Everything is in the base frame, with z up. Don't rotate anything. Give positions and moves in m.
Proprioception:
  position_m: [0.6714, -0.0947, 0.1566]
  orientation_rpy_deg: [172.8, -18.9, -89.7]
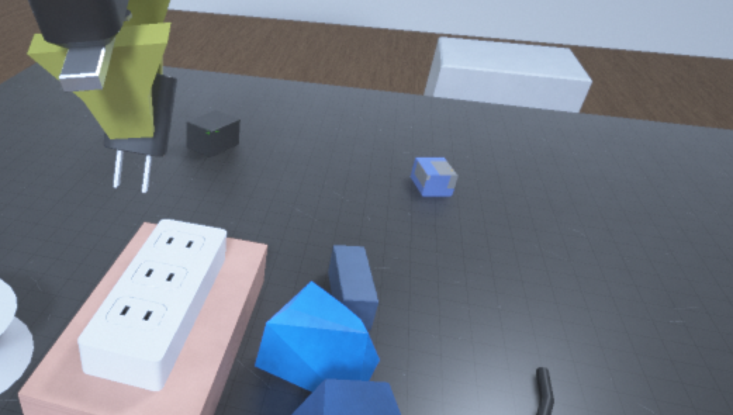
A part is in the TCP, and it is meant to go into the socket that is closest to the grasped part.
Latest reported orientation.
[172.8, -18.9, -89.7]
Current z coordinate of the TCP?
0.1566
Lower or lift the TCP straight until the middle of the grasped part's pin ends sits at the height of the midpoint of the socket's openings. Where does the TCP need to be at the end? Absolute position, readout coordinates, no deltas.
[0.6714, -0.0947, 0.0837]
